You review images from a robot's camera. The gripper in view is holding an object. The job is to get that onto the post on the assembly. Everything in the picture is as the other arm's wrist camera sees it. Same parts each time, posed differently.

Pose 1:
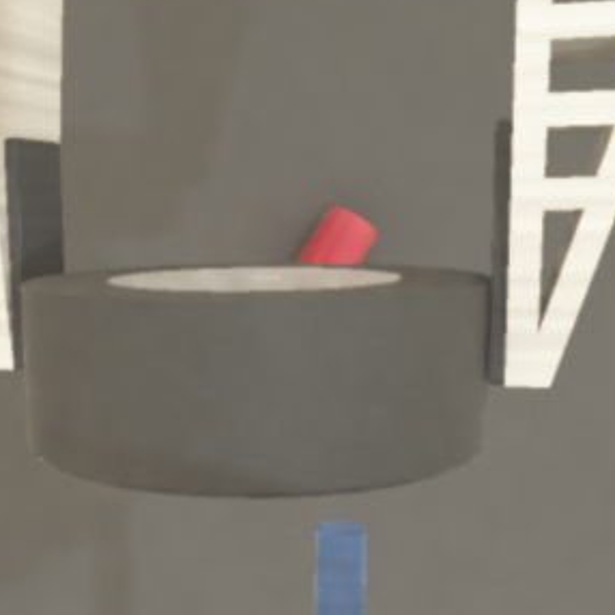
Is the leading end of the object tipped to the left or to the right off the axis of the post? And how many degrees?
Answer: right, 1°

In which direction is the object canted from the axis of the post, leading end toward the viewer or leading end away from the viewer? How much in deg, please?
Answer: away, 3°

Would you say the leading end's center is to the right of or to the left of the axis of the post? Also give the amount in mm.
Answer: left, 11 mm

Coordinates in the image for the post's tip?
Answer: (341, 525)

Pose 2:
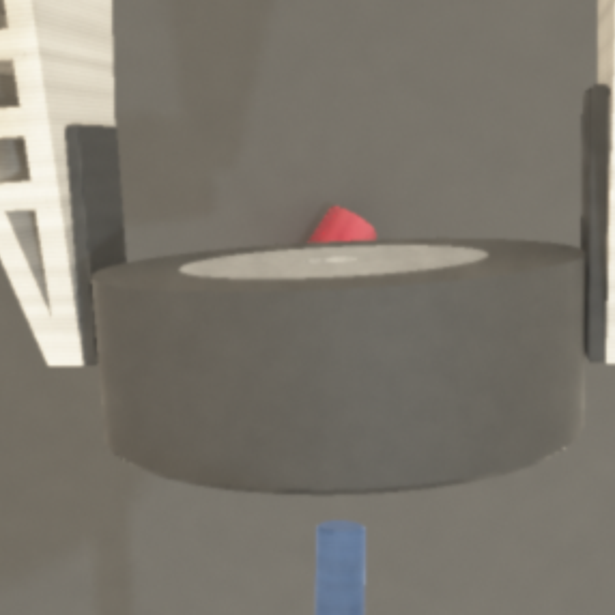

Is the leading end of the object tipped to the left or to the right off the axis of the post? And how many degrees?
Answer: right, 3°

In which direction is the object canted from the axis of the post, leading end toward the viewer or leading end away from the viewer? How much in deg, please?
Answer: away, 5°

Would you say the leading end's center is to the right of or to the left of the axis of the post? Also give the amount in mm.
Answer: left, 1 mm

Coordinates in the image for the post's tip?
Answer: (341, 525)

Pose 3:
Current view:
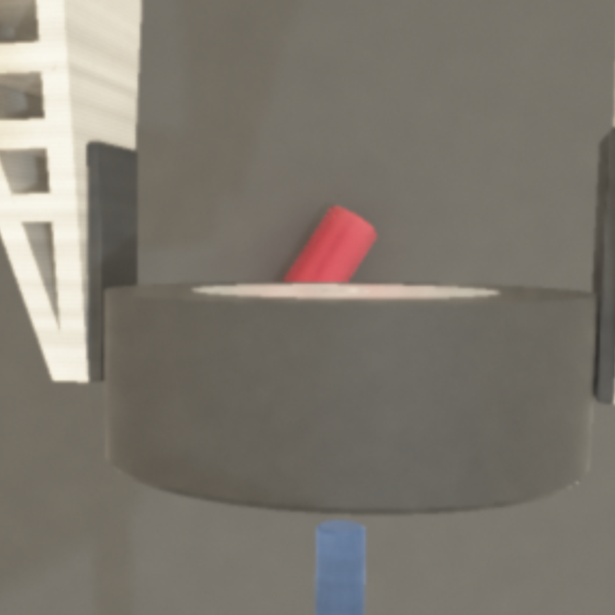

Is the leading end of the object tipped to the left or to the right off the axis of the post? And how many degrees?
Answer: 0°

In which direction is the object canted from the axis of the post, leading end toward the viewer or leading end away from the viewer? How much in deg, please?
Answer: away, 1°

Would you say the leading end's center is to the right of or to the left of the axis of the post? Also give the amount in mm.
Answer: 0 mm

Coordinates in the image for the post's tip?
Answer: (341, 525)

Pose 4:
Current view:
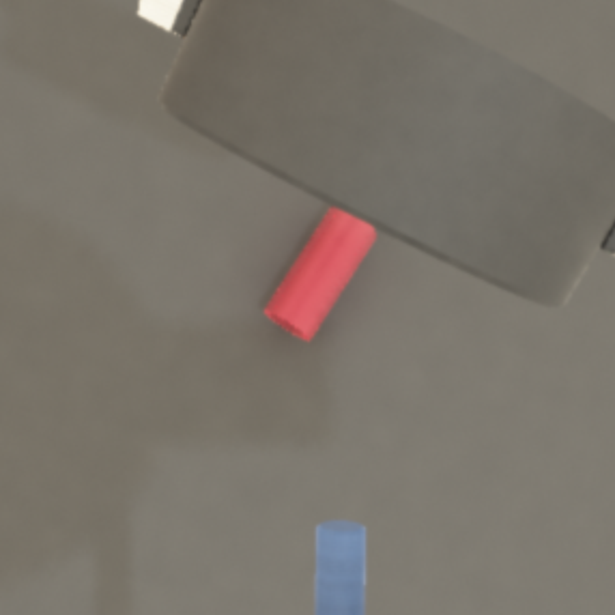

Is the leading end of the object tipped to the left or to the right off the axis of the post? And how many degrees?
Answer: left, 27°

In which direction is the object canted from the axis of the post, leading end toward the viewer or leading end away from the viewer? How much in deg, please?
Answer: away, 6°

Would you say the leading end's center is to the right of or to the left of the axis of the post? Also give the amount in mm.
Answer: right, 1 mm

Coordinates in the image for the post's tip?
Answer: (341, 525)

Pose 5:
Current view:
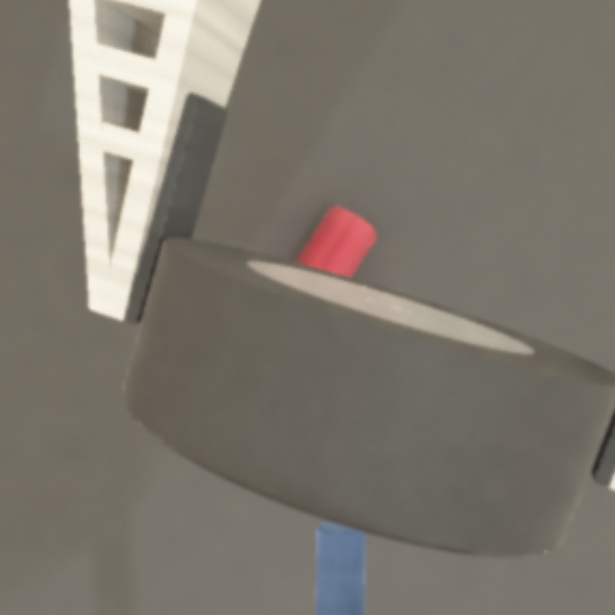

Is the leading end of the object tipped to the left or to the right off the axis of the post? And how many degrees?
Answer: left, 17°

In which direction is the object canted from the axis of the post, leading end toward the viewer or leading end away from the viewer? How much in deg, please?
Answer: away, 3°

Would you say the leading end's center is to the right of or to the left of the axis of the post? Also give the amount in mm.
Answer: left, 1 mm

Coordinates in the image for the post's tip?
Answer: (341, 525)

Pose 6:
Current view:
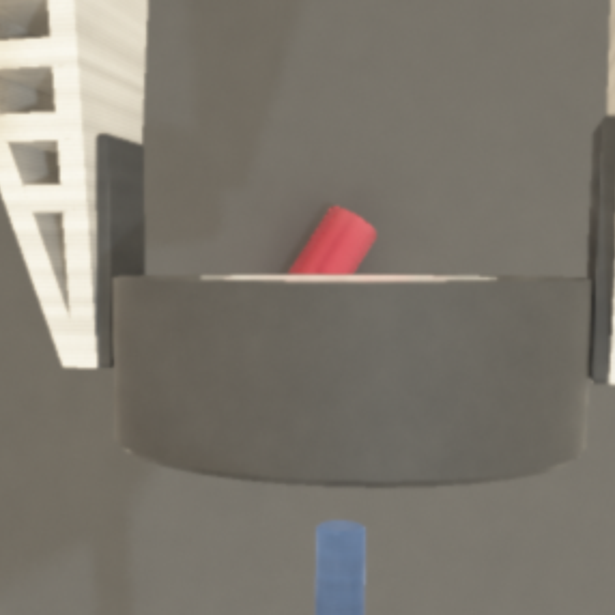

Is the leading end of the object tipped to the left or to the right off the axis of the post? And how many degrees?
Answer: 0°

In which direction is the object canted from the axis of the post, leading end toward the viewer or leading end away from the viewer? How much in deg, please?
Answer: 0°

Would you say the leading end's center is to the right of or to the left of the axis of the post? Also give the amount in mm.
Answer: 0 mm

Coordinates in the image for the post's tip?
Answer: (341, 525)

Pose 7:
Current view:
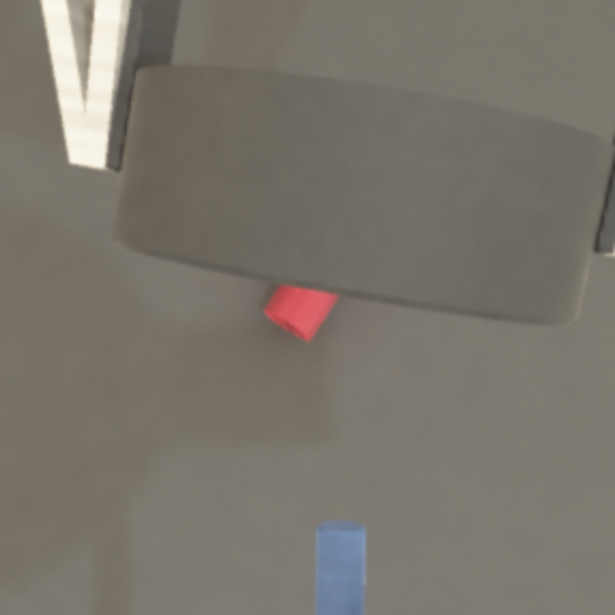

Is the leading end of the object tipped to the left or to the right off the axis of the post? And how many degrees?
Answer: left, 10°

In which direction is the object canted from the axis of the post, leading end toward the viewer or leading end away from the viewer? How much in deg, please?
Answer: away, 2°

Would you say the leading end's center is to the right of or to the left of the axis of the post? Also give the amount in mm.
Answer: left, 1 mm

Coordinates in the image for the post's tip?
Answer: (341, 525)

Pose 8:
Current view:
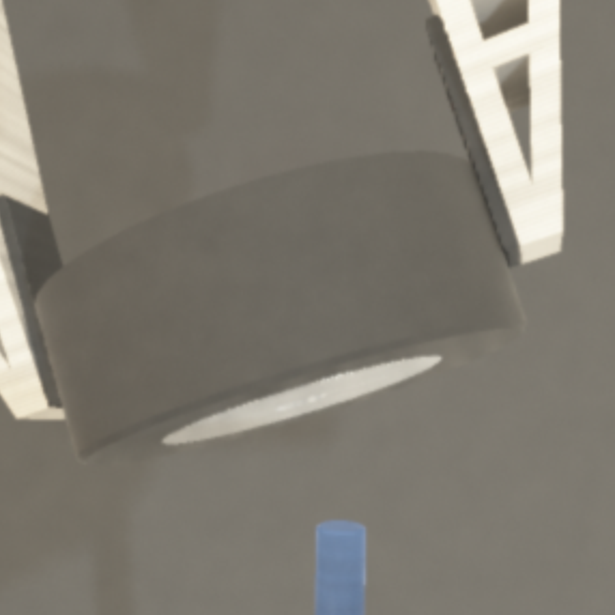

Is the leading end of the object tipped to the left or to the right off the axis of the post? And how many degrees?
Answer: right, 18°

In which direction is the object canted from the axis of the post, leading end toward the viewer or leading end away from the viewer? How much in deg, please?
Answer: toward, 13°

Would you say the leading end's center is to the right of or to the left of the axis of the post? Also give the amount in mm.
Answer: left, 5 mm

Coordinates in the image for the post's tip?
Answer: (341, 525)
